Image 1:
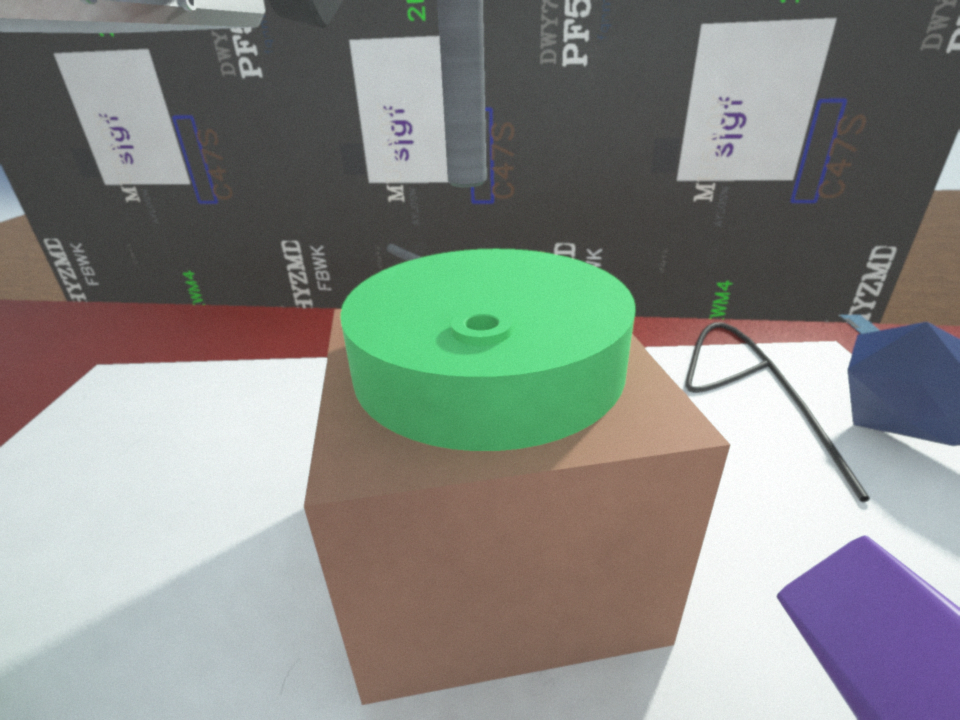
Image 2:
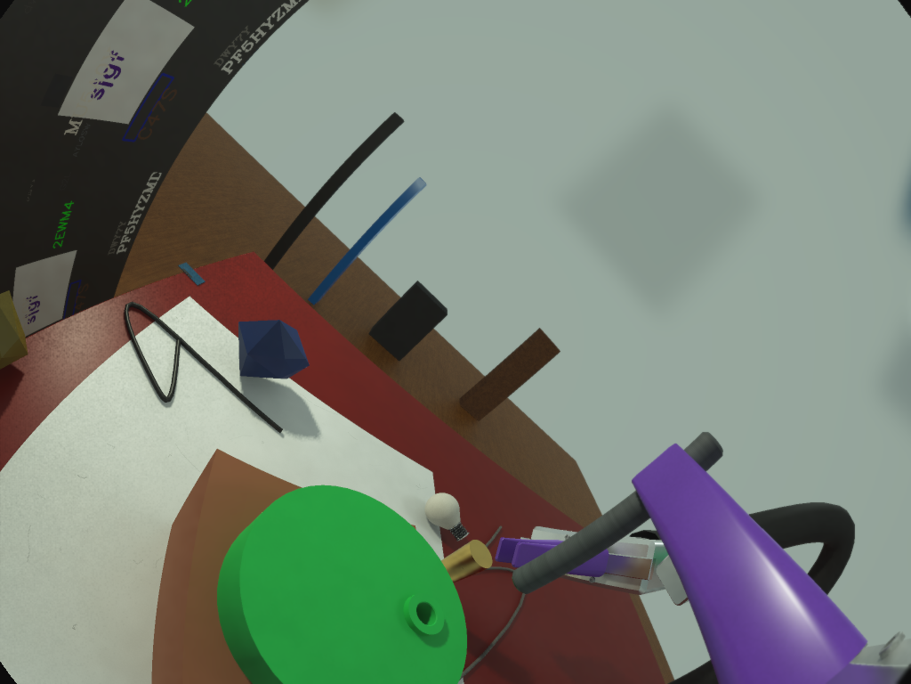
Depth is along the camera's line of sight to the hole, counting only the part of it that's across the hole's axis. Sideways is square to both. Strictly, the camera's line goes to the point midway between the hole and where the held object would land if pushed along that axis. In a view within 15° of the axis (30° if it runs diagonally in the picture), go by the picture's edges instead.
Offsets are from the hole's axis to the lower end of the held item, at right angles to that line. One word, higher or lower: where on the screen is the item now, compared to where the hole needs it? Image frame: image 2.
lower

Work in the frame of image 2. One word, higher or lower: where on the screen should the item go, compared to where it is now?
higher

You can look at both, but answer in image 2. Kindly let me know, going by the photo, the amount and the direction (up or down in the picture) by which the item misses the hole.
Down, 3.6 mm
